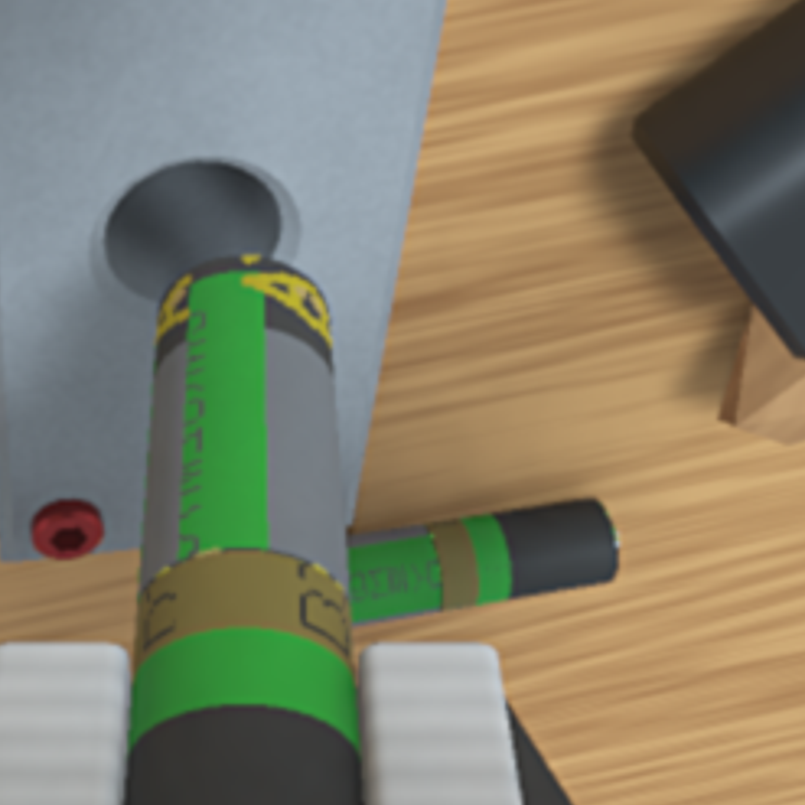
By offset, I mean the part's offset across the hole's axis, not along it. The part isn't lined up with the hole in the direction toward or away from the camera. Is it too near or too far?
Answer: Too near

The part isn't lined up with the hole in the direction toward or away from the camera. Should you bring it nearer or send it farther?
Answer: Farther

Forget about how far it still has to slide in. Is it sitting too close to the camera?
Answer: Yes

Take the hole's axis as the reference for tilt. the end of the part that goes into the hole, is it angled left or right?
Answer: right

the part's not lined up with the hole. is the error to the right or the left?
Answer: to the right
